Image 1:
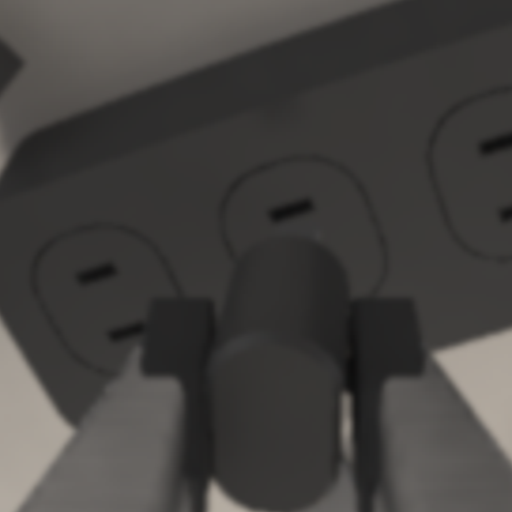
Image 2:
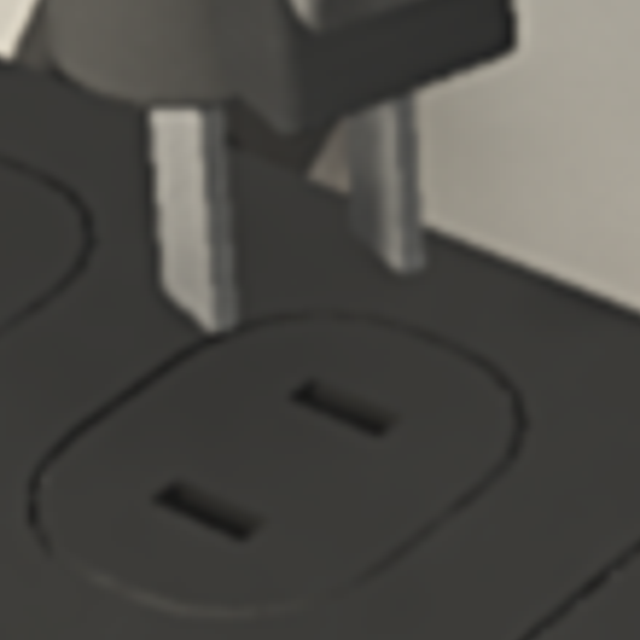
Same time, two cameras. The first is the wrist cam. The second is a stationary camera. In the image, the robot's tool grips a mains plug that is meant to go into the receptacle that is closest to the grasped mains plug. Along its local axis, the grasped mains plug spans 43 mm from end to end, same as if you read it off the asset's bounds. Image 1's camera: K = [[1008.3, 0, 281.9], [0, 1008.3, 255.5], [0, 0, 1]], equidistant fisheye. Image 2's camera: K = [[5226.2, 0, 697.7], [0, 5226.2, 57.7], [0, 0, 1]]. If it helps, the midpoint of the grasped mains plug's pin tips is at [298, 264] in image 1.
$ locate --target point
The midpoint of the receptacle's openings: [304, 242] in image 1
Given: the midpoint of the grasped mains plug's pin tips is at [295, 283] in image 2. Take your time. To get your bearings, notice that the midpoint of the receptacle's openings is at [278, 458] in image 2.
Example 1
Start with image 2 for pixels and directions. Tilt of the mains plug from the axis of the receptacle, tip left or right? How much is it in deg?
Left, 1 degree
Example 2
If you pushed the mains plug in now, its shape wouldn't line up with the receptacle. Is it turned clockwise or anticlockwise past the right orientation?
It's turned clockwise past it.
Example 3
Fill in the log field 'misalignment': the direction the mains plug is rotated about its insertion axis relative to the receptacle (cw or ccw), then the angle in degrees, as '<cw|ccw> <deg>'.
cw 21
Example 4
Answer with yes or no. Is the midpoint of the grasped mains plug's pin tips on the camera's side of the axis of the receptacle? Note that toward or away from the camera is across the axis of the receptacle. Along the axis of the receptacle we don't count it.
No
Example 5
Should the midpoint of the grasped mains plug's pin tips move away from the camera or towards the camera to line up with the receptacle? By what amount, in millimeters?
Towards, 2.0 mm
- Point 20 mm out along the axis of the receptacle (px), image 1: [304, 309]
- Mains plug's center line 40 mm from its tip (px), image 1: [275, 418]
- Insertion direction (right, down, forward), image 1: [0.02, -0.51, 0.86]
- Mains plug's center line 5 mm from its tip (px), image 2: [290, 210]
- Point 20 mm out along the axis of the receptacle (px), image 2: [253, 182]
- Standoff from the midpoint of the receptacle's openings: 11.3 mm
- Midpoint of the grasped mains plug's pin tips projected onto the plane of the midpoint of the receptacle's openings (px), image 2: [308, 436]
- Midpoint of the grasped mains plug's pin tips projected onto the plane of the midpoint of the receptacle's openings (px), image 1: [299, 228]
